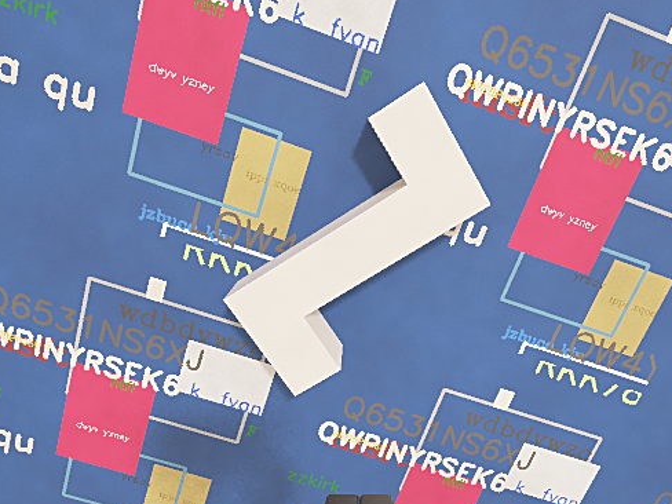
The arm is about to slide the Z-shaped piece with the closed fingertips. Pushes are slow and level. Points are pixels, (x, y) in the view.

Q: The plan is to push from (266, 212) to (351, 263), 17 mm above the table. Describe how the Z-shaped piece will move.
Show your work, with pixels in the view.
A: In the view, it goes mostly right.
The center of mass is at (353, 246).
The push's line passes below the center of mass.
Pushing right, below the center of mass, turns it counterclockwise.
Answer: It slides, and turns counterclockwise by about 20° (seen from above).
